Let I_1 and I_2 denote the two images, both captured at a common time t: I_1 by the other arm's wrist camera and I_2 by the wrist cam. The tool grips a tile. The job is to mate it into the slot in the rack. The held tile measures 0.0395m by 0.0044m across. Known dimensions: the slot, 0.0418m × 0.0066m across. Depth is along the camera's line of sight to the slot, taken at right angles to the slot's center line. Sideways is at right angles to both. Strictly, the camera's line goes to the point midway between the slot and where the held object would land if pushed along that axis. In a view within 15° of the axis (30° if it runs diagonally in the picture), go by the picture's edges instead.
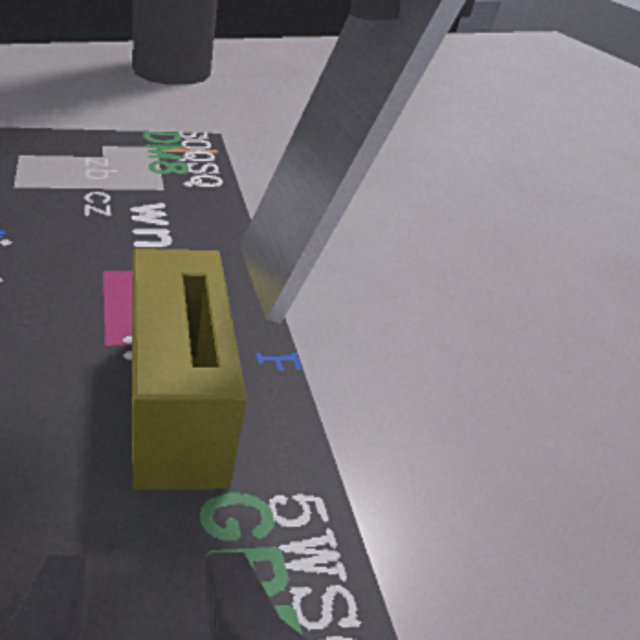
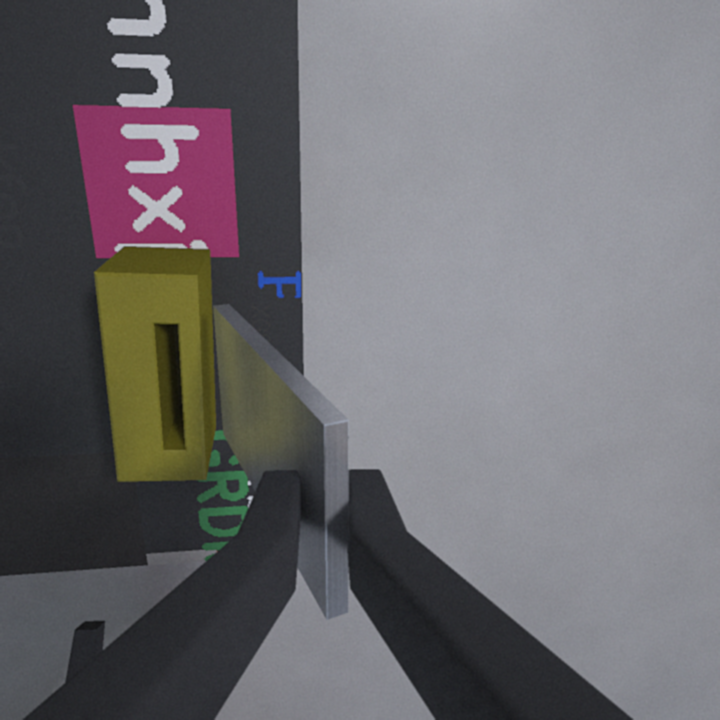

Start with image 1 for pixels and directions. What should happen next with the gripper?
Tilt the tile's rear end 17° left and 7° to the near side, pivoting on its tip. Twist it 2° clockwise, as seen from its rear end. Shift the tile 14.9 mm left and 11.9 mm to the near side. Then push it straight in.
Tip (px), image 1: (258, 282)
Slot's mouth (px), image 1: (199, 316)
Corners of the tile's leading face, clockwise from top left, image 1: (239, 246), (251, 250), (280, 324), (265, 320)
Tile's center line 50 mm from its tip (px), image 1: (351, 101)
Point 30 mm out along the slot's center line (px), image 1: (209, 214)
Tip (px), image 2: (225, 371)
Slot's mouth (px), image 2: (170, 390)
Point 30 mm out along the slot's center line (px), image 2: (150, 442)
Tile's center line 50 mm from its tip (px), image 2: (280, 447)
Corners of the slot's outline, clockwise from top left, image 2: (153, 324), (177, 324), (185, 450), (163, 451)
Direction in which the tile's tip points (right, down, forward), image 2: [-0.43, -0.31, 0.85]
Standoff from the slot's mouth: 5.5 mm
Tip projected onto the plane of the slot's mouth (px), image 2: (227, 363)
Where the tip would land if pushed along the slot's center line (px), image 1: (255, 298)
